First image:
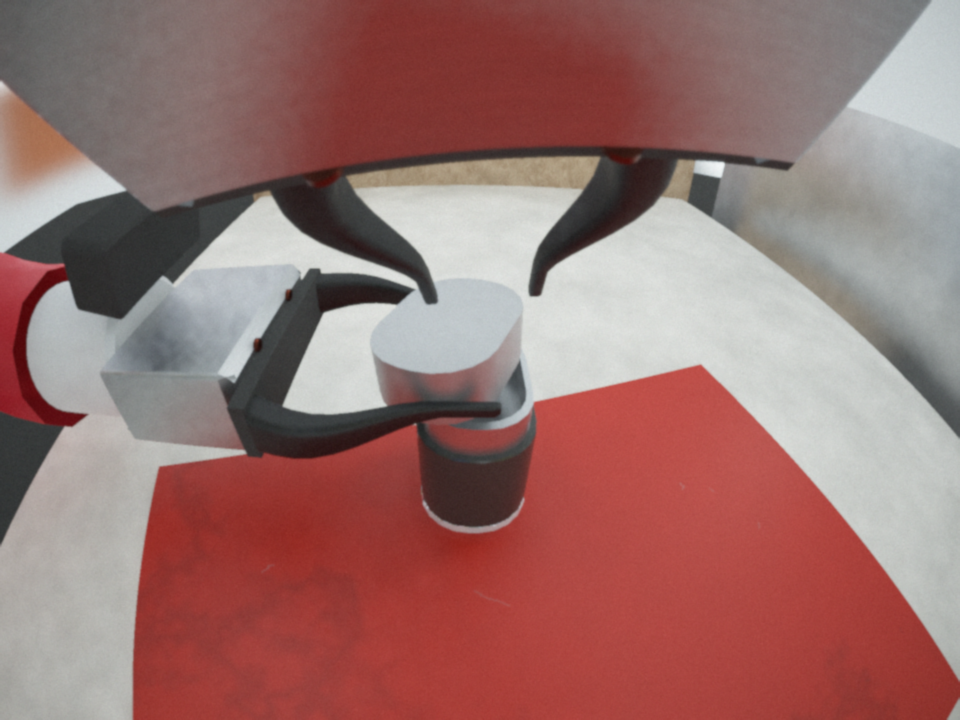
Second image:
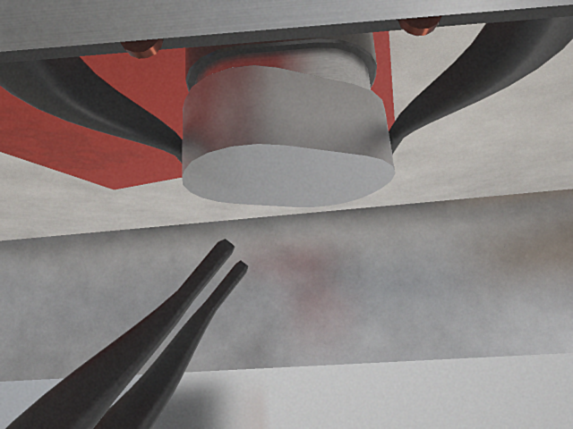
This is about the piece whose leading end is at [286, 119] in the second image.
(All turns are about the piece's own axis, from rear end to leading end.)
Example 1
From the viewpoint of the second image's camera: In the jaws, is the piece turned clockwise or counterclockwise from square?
Clockwise
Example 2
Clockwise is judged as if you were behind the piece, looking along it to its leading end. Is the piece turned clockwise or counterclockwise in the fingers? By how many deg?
Clockwise, 25°
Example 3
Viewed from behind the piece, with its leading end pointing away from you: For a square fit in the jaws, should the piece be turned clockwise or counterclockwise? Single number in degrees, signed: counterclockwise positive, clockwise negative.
25
